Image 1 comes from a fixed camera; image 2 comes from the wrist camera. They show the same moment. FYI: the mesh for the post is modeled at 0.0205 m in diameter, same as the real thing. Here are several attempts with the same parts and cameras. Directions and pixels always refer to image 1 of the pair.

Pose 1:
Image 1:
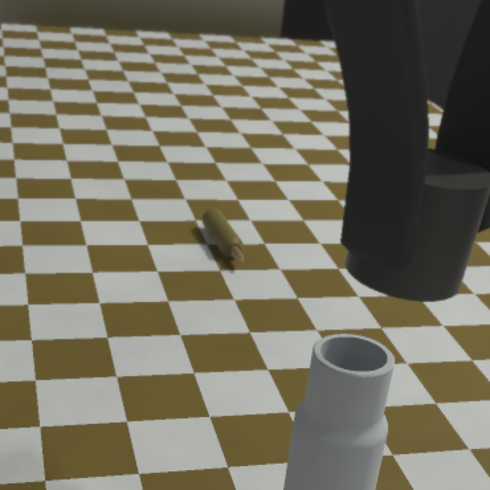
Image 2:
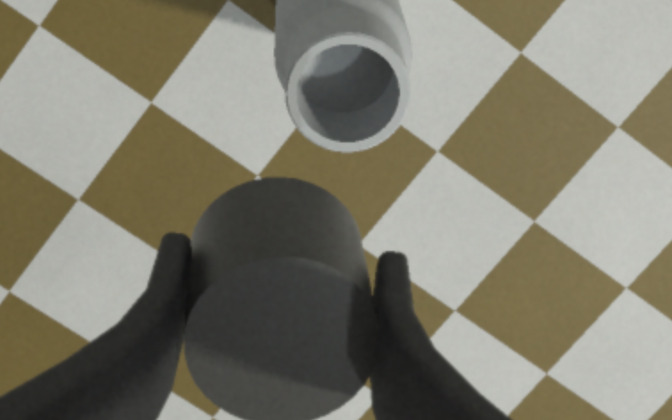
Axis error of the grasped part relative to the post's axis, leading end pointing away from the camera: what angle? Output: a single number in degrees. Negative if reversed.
-1
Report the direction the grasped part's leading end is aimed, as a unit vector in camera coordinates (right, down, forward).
[-0.16, 0.83, 0.53]
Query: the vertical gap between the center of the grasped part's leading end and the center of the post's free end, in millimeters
30

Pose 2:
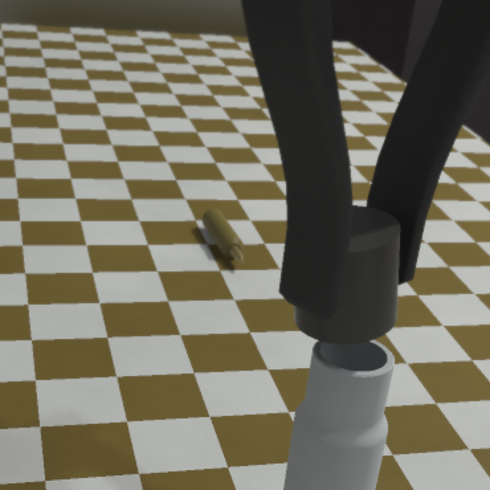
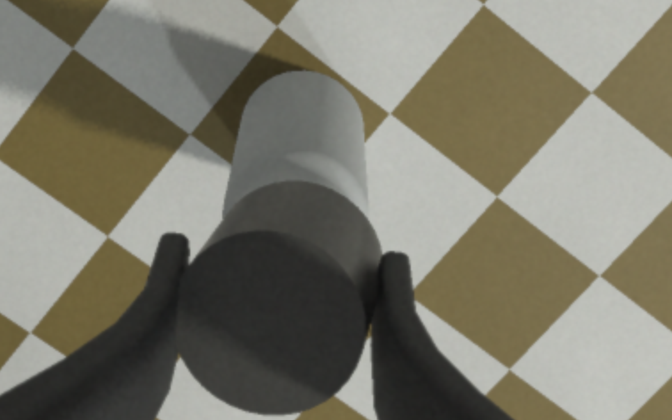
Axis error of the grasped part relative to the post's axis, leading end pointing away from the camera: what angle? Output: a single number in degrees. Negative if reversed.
4
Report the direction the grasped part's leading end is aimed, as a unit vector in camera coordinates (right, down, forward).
[0.05, 0.81, 0.58]
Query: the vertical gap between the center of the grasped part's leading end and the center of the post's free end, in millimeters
8
